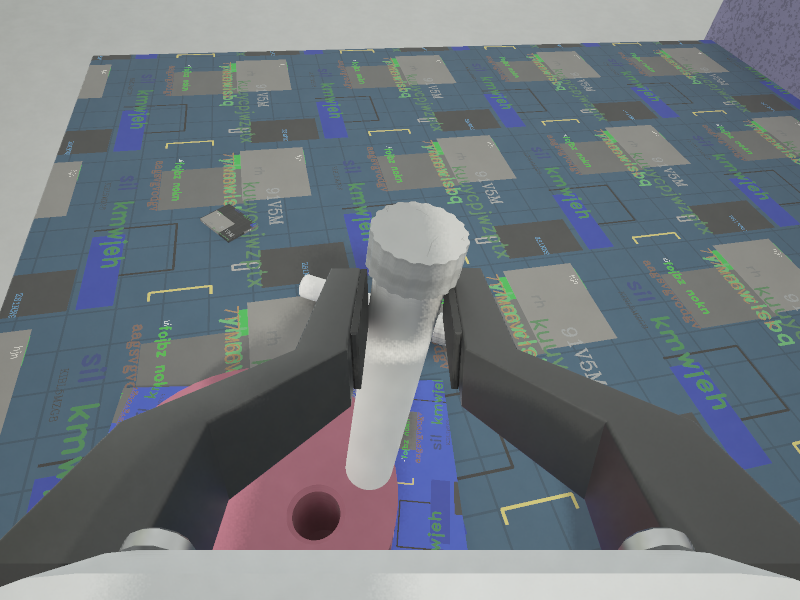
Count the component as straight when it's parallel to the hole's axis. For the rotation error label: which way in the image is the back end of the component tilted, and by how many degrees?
Right, 4.9°

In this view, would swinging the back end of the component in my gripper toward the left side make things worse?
No

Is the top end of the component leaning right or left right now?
Right

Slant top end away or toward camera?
toward

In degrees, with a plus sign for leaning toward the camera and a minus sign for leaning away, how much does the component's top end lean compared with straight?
-2.1°

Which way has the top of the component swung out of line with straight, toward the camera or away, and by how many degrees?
Away from the camera, 2.1°

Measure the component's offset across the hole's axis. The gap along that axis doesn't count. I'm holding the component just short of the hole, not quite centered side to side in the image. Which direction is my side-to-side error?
Rightward.

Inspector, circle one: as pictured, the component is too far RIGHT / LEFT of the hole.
Right

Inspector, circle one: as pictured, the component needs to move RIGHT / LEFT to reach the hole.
Left

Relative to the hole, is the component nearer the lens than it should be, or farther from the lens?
Farther

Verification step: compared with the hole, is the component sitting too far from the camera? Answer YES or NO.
YES
